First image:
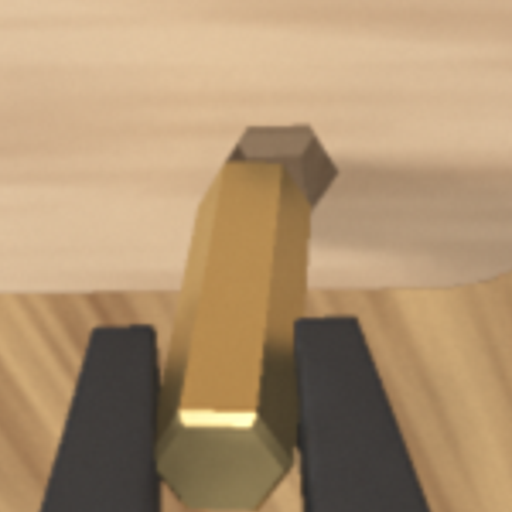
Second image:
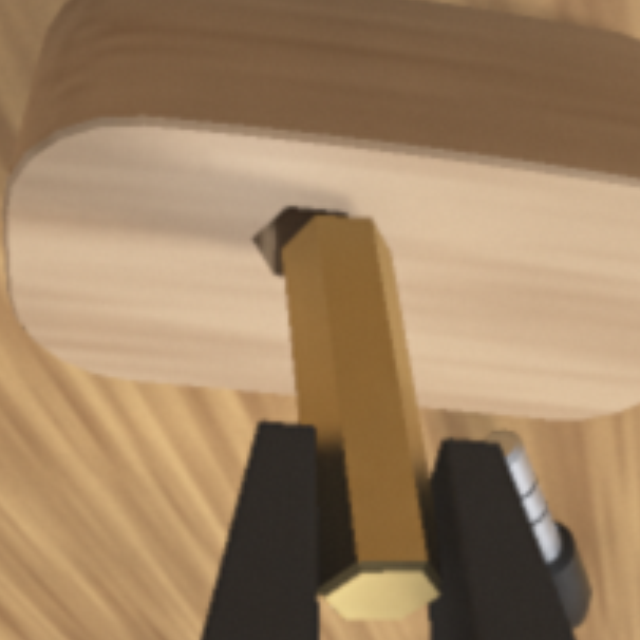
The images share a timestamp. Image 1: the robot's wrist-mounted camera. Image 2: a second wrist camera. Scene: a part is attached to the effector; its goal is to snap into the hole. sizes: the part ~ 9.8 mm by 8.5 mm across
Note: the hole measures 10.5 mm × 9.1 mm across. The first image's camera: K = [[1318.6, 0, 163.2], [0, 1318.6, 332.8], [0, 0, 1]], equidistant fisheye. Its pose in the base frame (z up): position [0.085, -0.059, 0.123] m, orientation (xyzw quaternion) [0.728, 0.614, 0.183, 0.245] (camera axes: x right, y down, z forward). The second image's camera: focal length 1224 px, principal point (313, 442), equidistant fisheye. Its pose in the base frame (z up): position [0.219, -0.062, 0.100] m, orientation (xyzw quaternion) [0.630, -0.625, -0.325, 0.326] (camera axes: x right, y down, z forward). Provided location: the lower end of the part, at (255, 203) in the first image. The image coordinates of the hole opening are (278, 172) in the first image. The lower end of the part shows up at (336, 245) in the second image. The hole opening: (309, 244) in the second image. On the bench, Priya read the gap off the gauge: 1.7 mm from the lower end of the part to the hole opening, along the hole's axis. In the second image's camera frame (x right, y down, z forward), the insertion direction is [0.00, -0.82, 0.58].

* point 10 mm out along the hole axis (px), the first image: (283, 232)
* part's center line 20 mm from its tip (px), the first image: (236, 338)
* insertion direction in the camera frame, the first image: [0.03, -0.58, 0.81]
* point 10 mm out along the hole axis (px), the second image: (308, 329)
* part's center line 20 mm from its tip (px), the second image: (361, 431)
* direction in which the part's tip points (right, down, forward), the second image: [-0.09, -0.82, 0.56]
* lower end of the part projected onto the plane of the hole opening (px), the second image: (335, 231)
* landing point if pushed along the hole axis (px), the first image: (254, 193)

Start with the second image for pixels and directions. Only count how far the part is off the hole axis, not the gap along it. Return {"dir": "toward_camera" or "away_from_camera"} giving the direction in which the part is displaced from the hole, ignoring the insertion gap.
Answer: {"dir": "toward_camera"}

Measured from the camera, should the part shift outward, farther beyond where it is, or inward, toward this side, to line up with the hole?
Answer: Outward

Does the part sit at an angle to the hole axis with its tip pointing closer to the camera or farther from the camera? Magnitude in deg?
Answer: 0.9° closer

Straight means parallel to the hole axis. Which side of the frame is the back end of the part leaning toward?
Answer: Right

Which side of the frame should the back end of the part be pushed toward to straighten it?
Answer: Left
